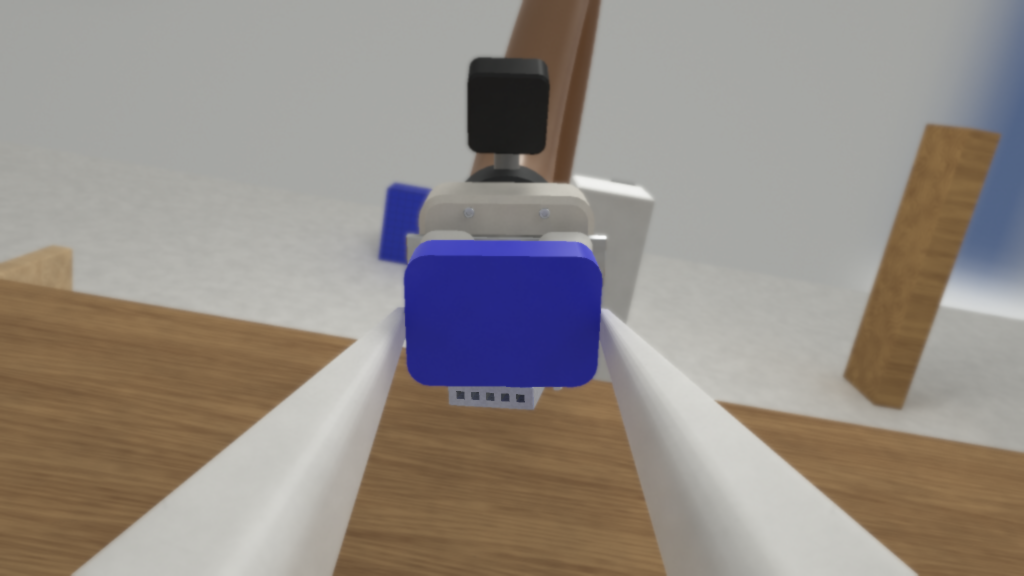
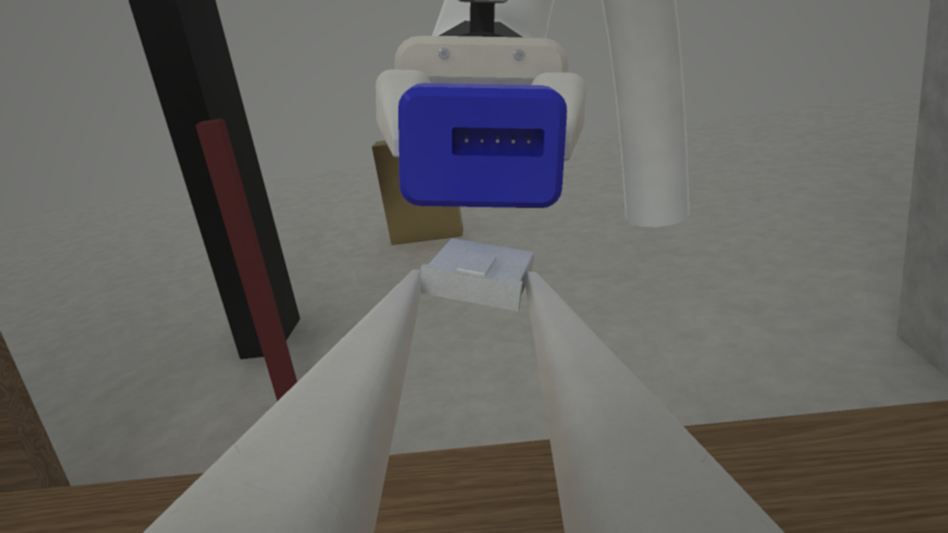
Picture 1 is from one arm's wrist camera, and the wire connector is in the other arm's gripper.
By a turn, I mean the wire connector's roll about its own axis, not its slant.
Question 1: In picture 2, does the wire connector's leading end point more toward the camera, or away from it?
away
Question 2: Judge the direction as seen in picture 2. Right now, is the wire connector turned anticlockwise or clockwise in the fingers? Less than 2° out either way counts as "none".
clockwise
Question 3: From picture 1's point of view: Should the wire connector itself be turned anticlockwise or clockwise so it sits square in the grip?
clockwise
